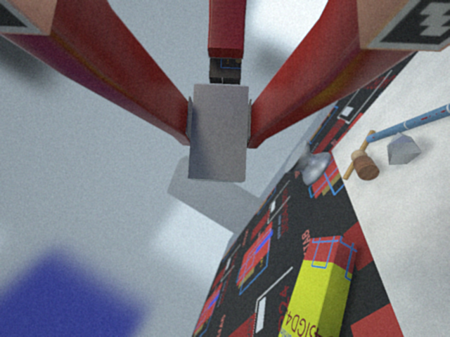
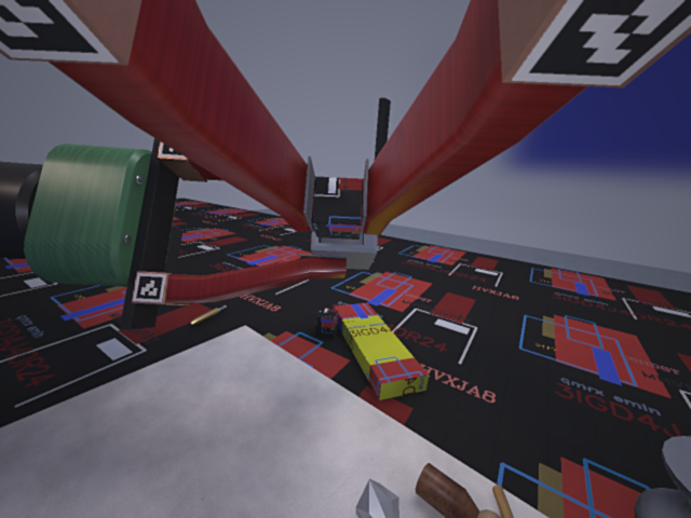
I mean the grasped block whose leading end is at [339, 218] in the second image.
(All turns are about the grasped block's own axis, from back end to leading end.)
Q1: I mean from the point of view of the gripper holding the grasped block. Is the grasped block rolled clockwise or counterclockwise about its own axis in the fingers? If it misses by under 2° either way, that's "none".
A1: none

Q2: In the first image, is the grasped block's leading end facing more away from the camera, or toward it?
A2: Toward
